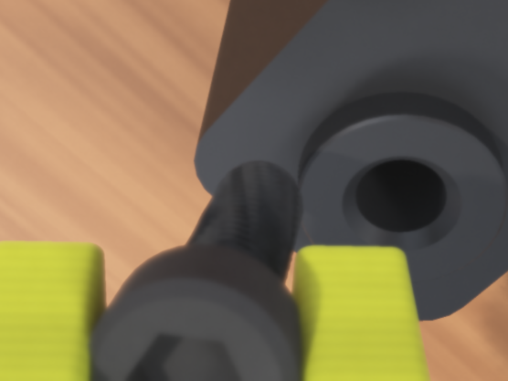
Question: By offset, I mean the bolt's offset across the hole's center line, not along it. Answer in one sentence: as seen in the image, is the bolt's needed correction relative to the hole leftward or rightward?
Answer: Its needed correction is rightward.
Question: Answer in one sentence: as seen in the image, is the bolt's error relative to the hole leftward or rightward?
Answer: Its error is leftward.
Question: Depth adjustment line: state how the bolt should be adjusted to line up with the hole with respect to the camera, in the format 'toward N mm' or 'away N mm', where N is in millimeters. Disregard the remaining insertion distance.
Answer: away 9.2 mm
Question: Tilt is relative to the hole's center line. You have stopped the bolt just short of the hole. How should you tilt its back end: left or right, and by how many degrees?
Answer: Right, 2°
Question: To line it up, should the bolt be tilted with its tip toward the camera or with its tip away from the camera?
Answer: Tilt it 20° with its tip toward the camera.
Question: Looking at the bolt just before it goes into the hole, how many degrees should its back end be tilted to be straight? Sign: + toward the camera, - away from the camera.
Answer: -20°
